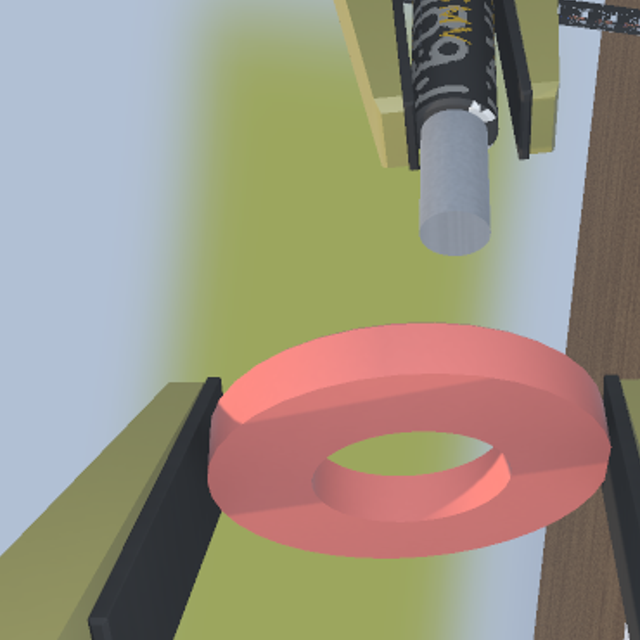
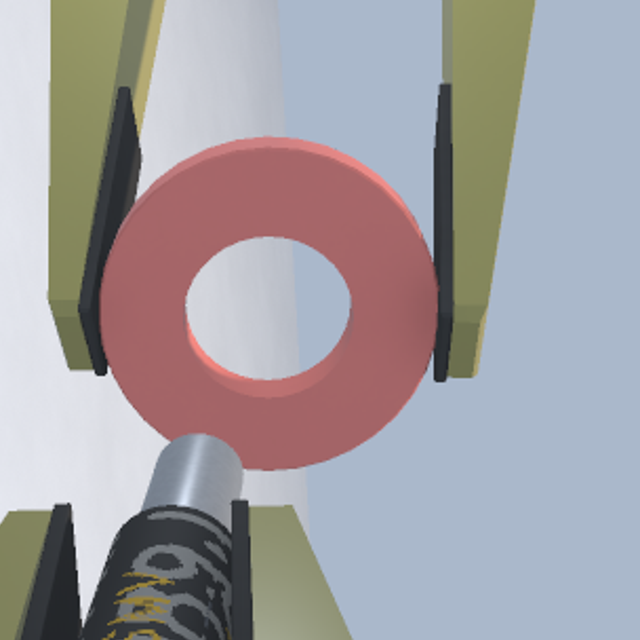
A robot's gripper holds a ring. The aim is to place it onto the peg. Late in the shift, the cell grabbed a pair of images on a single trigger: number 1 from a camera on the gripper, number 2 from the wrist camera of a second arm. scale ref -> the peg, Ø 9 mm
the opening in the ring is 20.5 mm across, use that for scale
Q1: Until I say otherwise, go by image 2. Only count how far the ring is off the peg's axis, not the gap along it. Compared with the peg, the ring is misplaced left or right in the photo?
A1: Right
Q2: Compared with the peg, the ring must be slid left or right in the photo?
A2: Left
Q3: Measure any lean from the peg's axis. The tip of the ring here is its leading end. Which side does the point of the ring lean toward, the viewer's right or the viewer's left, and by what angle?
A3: The viewer's right, 4°
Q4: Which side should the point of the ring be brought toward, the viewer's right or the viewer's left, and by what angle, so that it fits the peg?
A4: The viewer's left, 4°
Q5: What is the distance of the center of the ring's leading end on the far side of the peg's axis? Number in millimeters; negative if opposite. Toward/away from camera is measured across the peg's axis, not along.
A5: -6.3
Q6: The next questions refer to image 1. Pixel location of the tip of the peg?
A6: [455, 234]
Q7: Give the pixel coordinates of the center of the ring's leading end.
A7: [409, 431]
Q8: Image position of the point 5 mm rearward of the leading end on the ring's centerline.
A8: [411, 474]
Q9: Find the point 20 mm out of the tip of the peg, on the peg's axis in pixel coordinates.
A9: [456, 369]
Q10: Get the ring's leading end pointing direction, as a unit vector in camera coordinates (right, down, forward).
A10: [-0.08, -0.82, 0.56]
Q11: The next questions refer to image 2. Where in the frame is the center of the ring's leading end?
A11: [268, 319]
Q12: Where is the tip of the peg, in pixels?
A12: [199, 473]
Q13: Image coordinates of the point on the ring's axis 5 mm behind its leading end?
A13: [267, 305]
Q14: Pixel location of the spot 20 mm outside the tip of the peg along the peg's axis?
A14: [219, 395]
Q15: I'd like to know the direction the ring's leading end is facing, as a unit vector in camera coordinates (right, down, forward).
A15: [-0.05, 0.46, -0.89]
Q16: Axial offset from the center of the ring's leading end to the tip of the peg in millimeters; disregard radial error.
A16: 30.9 mm
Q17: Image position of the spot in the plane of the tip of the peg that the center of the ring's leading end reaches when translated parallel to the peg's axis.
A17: [247, 427]
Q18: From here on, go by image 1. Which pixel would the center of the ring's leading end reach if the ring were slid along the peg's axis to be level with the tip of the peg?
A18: [413, 207]
